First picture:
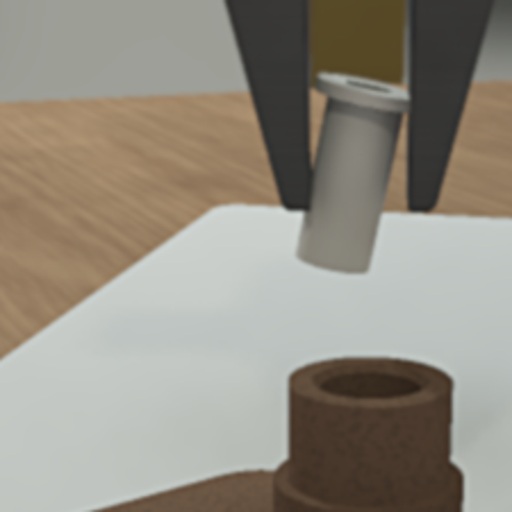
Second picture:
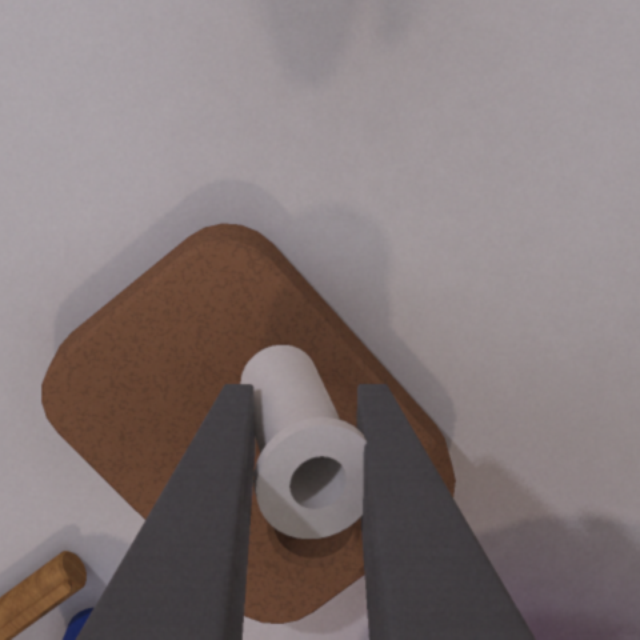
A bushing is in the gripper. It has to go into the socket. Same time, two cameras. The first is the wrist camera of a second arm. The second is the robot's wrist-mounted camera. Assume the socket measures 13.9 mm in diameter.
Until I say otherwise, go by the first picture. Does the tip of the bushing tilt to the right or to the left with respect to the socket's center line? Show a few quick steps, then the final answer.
Tip at (332, 262)
20 mm back along its center line: (359, 136)
If it were straight, that would be at (333, 133)
The difference has a component of 26.0 px to the right
At about 6.63 px/mm, that's 26.0 / 6.63 = 3.9 mm
Its tail end leans asin(3.9 / 20) = 11° that way, so its tip points to the left
=> left
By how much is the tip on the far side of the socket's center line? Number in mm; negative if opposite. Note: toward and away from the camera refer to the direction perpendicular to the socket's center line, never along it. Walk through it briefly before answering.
The first picture: tip at (332, 262), socket at (370, 380)
The second picture: tip at (278, 380), socket at (314, 526)
Let g be the gap along the axis, d the offset away from the first picture's camera, and s the offset to the right in the first picture
s ≈ -5.8 mm
In the first picture it looks 18.3 mm out along the axis: 0.95 g + 0.31 d = 18.3
In the second picture it looks -20.8 mm out along the axis: 0.58 g - 0.81 d + 0.03 s = -20.8
Solving: g = 8.9 mm, d = 31.8 mm
=> 31.8
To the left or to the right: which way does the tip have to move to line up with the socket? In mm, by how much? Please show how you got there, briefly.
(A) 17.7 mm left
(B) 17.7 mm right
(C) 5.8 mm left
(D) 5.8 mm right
Tip at (332, 262), socket at (370, 380)
Gap along the axis ≈ 8.9 mm
Pushed straight in, it lands at (331, 317)
Its miss has a component of 39.3 px to the left
Scale that way ≈ 6.79 px/mm
Offset = 39.3 / 6.79 = 5.8 mm
=> D
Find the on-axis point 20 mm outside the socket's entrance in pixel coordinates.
(372, 238)
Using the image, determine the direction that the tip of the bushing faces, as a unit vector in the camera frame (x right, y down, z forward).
[-0.21, 0.92, 0.32]
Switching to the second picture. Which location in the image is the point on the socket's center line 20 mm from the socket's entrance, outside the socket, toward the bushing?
(316, 610)
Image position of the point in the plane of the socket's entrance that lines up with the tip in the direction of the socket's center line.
(279, 354)
